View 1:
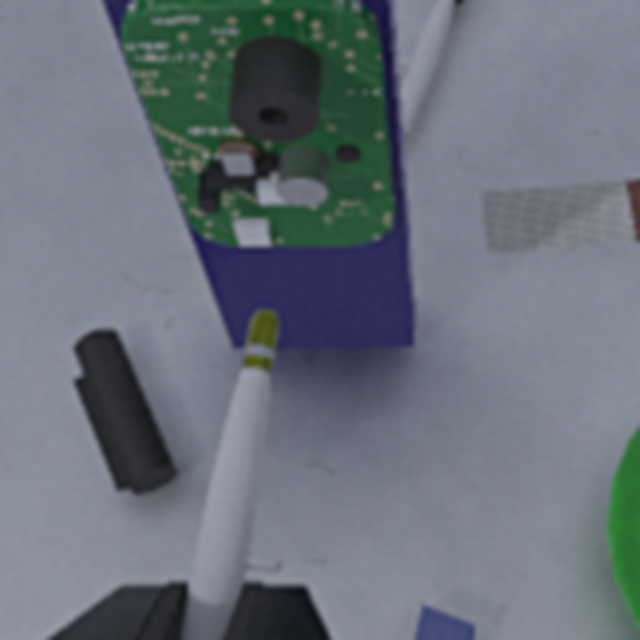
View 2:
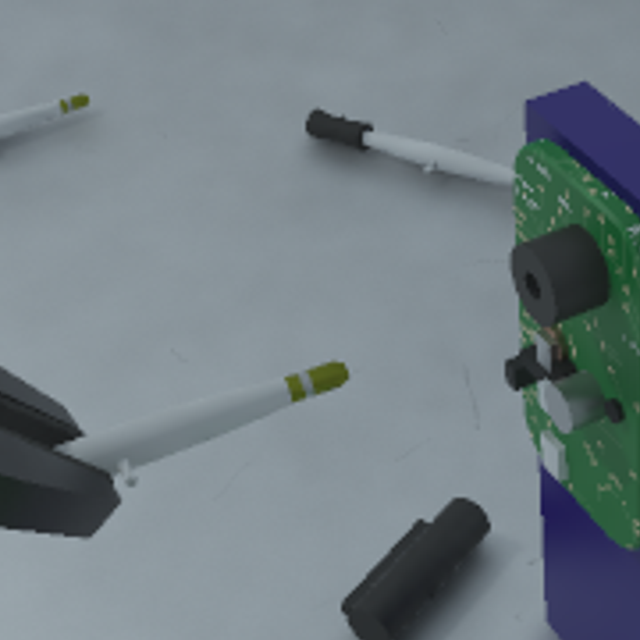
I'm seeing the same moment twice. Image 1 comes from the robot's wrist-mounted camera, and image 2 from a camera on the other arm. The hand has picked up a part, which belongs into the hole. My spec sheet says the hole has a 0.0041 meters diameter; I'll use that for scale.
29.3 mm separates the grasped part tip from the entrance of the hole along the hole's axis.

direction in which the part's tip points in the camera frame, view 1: [0.10, -0.89, 0.45]
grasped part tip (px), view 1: (266,313)
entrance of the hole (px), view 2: (532,286)
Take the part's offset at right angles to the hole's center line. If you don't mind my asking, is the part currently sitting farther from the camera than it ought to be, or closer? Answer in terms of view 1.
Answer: farther
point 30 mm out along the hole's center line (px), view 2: (337,361)
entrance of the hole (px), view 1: (273,116)
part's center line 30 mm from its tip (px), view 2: (124,447)
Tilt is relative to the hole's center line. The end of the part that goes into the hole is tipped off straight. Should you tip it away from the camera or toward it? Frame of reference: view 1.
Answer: away
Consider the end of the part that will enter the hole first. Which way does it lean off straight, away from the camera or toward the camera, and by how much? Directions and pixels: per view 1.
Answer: Toward the camera, 3.2°
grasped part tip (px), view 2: (346,370)
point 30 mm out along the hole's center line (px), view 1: (257,313)
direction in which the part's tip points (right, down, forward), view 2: [0.90, -0.33, 0.30]
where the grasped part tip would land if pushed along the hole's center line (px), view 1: (281,122)
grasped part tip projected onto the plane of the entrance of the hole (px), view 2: (536,296)
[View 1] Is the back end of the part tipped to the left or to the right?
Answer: left
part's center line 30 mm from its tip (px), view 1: (223,551)
